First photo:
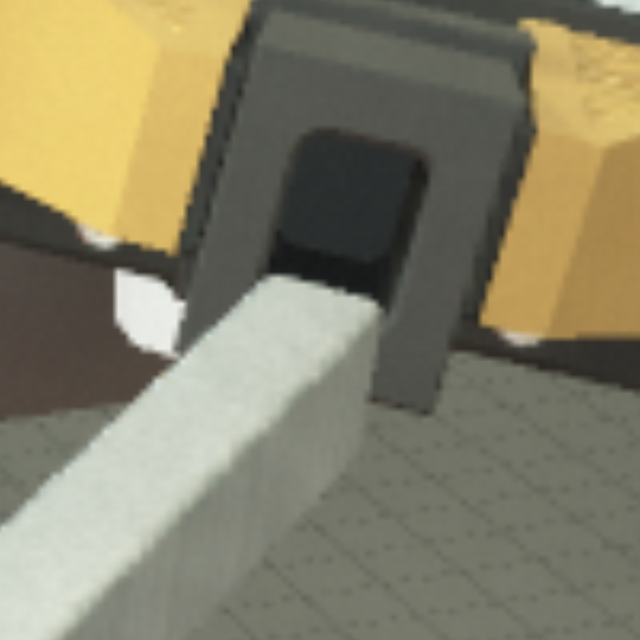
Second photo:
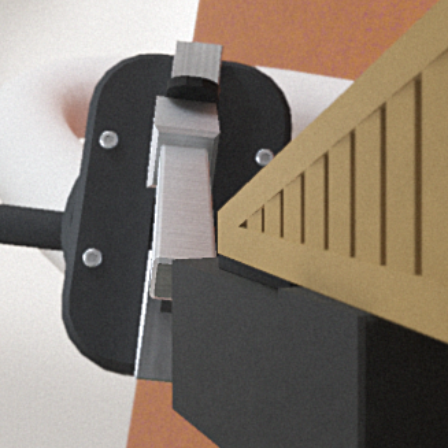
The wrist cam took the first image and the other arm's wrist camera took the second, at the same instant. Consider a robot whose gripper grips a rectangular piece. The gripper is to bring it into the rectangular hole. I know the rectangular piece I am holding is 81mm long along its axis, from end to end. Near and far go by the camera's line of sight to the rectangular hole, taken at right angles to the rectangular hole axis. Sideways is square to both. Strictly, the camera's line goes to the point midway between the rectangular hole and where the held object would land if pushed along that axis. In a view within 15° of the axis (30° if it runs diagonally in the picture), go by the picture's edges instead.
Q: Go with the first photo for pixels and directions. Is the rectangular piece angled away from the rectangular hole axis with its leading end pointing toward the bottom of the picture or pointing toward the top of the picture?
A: Up

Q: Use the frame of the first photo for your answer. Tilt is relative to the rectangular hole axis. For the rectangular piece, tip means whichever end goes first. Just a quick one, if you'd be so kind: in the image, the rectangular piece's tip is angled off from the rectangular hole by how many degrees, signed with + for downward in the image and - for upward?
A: -15°
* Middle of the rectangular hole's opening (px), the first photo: (344, 233)
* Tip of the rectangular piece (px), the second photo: (183, 282)
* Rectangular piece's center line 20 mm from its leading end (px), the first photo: (150, 530)

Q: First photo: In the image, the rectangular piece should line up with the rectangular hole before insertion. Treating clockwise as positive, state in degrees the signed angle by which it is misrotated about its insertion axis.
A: -4°

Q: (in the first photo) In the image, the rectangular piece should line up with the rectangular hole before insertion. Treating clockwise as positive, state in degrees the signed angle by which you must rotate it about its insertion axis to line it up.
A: +4°
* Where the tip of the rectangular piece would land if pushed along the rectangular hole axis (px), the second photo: (272, 321)
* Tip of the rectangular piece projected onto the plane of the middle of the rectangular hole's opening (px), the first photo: (324, 278)
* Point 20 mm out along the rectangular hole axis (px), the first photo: (340, 282)
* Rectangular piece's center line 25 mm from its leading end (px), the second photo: (183, 218)
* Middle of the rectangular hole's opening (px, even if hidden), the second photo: (250, 326)
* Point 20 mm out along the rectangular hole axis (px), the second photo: (190, 298)
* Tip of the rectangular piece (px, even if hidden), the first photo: (314, 364)
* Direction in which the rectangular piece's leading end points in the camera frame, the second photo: [0.05, 0.29, -0.96]

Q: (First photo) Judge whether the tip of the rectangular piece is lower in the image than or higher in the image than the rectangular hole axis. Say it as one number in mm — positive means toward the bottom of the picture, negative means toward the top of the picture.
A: +3

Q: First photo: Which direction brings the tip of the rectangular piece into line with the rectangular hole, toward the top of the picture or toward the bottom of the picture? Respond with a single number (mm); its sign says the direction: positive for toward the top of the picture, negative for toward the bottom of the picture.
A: +3

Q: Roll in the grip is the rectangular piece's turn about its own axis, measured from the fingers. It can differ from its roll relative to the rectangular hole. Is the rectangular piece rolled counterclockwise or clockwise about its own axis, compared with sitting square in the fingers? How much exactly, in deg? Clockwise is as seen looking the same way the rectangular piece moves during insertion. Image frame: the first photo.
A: 1 degree clockwise

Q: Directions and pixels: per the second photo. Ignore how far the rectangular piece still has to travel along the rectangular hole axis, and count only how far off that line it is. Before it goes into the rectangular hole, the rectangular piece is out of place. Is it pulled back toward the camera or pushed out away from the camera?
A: Pushed out

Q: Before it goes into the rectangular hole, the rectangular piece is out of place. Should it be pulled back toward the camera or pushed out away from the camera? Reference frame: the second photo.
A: Pulled back

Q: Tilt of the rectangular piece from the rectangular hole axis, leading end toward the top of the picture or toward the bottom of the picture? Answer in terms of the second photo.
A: Down

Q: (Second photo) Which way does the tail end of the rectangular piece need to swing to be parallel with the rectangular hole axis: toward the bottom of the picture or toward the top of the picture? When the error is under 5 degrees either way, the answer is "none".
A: Down
